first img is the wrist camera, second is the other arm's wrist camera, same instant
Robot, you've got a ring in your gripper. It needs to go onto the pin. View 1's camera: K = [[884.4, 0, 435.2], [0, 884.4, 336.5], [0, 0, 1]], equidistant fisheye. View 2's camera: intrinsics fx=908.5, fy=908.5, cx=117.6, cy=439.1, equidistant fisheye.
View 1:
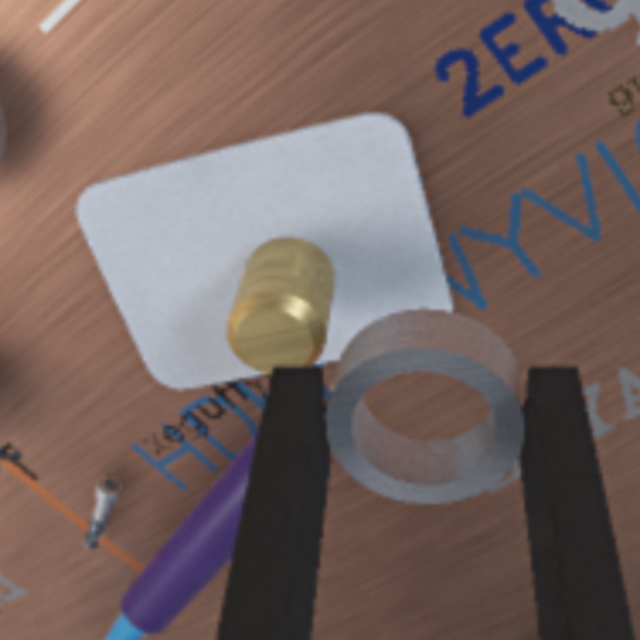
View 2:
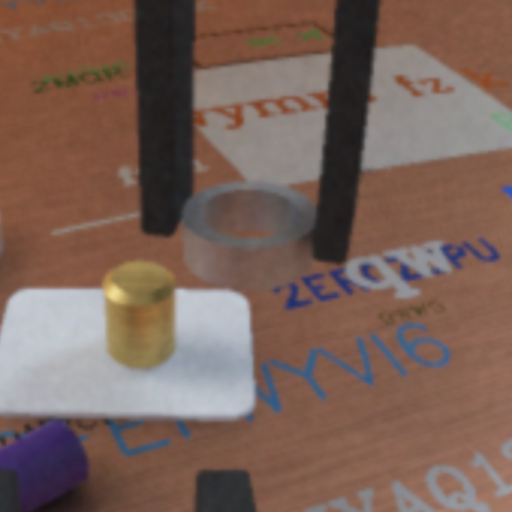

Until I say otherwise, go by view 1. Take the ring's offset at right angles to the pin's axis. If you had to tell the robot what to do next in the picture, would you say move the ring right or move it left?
I'd say move it left.

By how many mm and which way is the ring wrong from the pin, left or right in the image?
24.9 mm right

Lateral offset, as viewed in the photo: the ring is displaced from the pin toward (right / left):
Right

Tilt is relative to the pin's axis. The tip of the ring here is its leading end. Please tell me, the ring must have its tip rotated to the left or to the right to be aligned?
To the left.

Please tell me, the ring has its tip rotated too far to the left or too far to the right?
Too far to the right.
